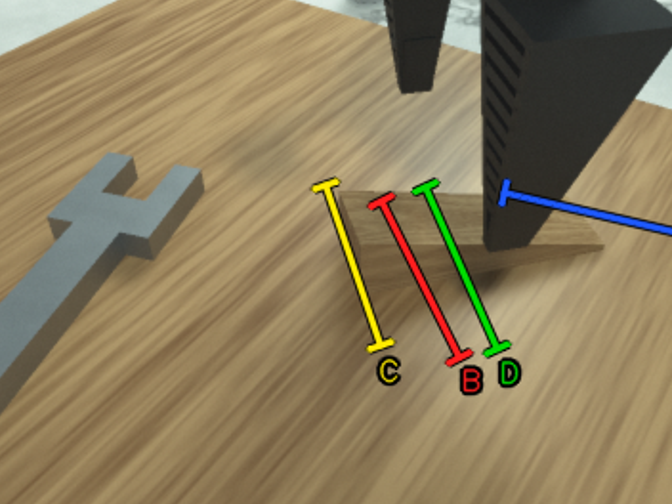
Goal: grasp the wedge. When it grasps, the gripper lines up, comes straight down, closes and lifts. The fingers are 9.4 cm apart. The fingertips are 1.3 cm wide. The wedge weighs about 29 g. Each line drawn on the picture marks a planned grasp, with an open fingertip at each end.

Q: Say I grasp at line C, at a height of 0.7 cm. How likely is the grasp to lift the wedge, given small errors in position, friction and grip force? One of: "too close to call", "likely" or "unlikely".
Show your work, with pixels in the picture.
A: Open fingertips: (325, 185) and (380, 345)
Way in: clear.
The fingers overlap it by 1.8 cm from their tips.
Width at the pads: 3.2 cm
Once gripped, the pads press on it head-on.
Weight: about 29 g
Center of mass: (441, 234), 3.6 cm horizontally from the middle of where it's gripped
The pads can hold that.
Answer: likely
